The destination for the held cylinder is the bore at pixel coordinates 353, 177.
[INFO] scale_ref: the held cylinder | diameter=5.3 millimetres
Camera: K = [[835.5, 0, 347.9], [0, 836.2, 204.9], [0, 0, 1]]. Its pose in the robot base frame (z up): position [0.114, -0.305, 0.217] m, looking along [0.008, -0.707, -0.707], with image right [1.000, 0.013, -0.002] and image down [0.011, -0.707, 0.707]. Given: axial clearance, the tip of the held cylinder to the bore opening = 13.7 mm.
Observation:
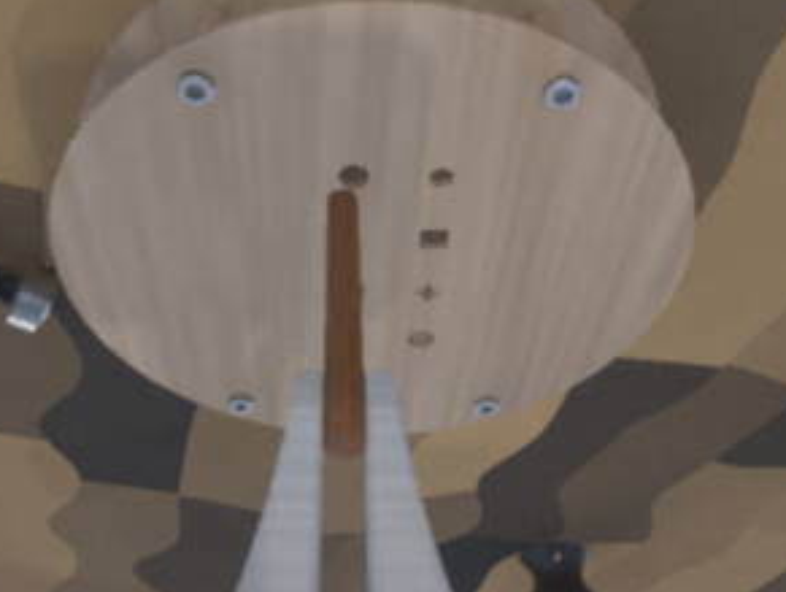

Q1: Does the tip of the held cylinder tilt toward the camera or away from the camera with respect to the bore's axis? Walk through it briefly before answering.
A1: If it were straight, the held cylinder would be seen about 45° from end-on
It's seen about 40° from end-on
Its back end leans 45 - 40 = 5° toward the camera, so its tip points away from the camera
Answer: away
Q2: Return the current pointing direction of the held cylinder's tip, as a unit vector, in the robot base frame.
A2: [-0.01, -0.09, -1.00]
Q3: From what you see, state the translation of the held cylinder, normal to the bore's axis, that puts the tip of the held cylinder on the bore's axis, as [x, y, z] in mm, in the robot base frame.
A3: [2.0, -7.3, 0.0]
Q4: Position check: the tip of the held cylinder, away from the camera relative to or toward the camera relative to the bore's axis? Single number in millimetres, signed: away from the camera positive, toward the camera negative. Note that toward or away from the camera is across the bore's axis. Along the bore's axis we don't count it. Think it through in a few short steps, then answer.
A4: Tip at [342, 201], bore at [353, 177]
Gap along the axis ≈ 13.7 mm
Pushed straight in, it lands at [343, 146]
Its miss has a component of 30.2 px toward the camera
Scale that way ≈ 4.11 px/mm
Offset = 30.2 / 4.11 = 7.3 mm
Answer: -7.3
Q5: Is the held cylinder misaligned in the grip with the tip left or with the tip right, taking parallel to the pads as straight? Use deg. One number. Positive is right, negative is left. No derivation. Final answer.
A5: -1
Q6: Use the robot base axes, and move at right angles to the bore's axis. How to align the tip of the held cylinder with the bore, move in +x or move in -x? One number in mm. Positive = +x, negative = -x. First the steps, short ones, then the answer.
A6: Move right ≈ 2.0 mm, along [1.00, 0.01, 0.00]
Move away from the camera ≈ 7.3 mm, along [0.01, -1.00, 0.00]
x: 2.0 × 1.0 + 7.3 × 0.01 = 2.1 mm
Answer: +2.1
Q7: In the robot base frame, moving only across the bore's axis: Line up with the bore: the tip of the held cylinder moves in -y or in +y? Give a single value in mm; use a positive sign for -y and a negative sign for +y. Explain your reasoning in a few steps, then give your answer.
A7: Move right ≈ 2.0 mm, along [1.00, 0.01, 0.00]
Move away from the camera ≈ 7.3 mm, along [0.01, -1.00, 0.00]
y: 2.0 × 0.01 + 7.3 × -1.0 = -7.3 mm
Answer: +7.3
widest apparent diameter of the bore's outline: 31 px
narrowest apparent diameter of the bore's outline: 23 px
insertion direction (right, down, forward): [0.00, -0.71, 0.71]
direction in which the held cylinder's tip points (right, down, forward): [-0.01, -0.64, 0.77]
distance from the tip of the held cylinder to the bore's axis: 7.6 mm
